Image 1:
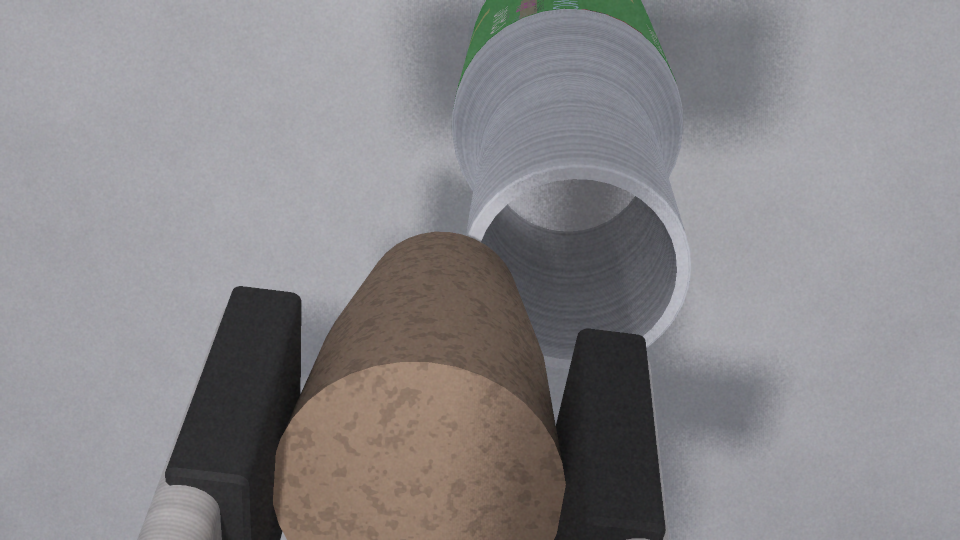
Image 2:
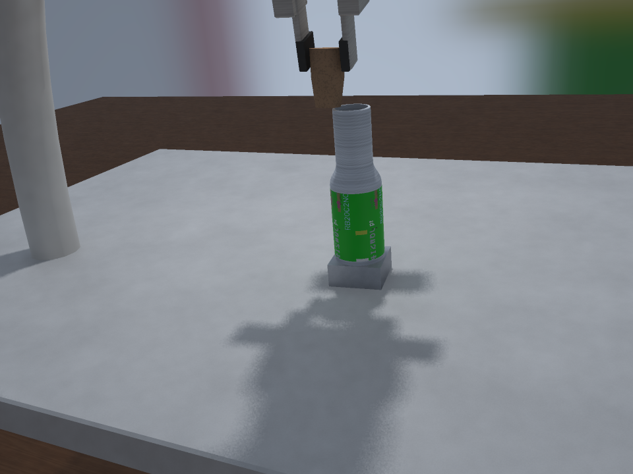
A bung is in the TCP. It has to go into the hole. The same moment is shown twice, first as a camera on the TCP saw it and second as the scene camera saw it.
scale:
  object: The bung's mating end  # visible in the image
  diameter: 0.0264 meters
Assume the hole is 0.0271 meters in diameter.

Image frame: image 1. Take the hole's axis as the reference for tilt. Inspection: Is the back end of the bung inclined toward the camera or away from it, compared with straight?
The back end is inclined 4° toward the camera.

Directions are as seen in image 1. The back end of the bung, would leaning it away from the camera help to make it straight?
Yes

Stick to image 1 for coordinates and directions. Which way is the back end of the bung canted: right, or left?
It's canted right.

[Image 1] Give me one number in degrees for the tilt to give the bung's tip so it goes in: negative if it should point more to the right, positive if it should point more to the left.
-2°

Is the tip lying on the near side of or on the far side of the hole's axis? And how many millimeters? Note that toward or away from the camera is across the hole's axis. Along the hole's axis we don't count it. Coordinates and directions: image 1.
4.9 mm to the far side

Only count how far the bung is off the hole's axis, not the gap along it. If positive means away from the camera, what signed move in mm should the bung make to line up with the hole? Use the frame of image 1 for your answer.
-4.9 mm

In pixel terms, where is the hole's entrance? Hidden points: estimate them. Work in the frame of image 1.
(575, 273)

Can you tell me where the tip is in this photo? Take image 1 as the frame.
(441, 303)

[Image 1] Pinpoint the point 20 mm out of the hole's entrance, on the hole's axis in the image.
(580, 347)

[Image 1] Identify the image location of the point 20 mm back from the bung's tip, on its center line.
(433, 371)

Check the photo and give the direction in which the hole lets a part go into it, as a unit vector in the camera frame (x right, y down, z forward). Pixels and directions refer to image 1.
[0.06, -0.43, 0.90]

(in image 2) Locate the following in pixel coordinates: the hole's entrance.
(351, 107)

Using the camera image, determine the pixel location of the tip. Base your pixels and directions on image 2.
(328, 106)

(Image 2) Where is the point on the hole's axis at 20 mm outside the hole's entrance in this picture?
(349, 82)

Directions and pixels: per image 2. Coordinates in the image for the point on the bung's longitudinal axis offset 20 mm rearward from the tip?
(327, 81)

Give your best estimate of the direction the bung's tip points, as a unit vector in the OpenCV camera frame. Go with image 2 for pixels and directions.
[0.03, 0.95, 0.32]

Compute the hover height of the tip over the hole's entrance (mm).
2.2

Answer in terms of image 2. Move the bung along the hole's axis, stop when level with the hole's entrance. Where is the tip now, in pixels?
(328, 109)

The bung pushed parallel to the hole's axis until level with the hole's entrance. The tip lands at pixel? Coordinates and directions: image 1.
(443, 296)
